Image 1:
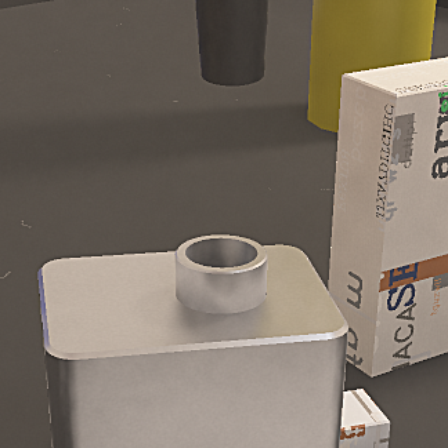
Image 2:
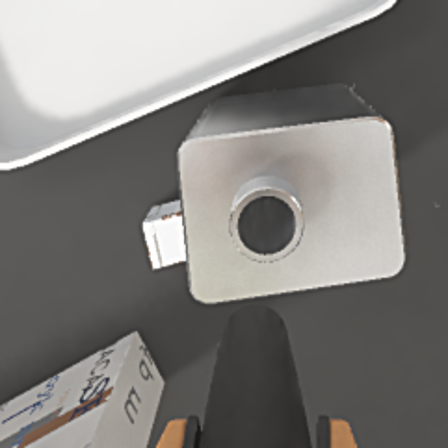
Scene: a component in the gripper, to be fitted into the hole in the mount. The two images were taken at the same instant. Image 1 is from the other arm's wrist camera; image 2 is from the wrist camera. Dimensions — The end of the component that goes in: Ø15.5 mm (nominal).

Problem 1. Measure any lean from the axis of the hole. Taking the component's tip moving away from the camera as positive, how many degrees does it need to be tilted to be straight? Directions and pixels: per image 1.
-6°

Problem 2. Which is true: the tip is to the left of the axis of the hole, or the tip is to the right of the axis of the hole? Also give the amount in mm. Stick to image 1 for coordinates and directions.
2.0 mm right

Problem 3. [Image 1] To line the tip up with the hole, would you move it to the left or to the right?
left

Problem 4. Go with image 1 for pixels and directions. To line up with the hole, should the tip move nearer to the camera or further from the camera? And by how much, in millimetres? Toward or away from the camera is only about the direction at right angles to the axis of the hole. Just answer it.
6.0 mm nearer
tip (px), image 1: [232, 74]
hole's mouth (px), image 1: [221, 252]
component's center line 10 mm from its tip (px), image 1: [232, 27]
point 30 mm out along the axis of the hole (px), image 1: [222, 122]
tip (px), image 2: [254, 340]
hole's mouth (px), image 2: [266, 225]
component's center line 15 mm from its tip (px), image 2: [254, 391]
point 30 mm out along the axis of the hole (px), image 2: [266, 285]
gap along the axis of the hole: 38.5 mm
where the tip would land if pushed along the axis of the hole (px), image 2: [257, 246]
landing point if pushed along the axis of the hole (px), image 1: [230, 241]
